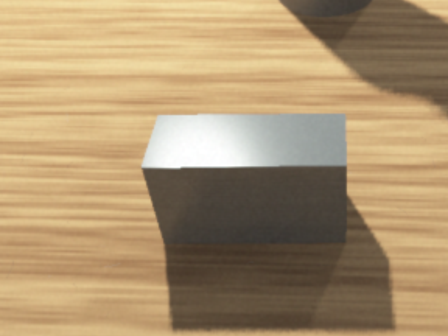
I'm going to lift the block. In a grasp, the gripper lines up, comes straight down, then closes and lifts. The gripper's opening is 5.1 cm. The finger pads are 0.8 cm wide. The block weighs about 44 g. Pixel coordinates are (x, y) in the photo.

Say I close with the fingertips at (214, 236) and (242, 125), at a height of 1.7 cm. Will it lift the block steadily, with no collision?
Yes
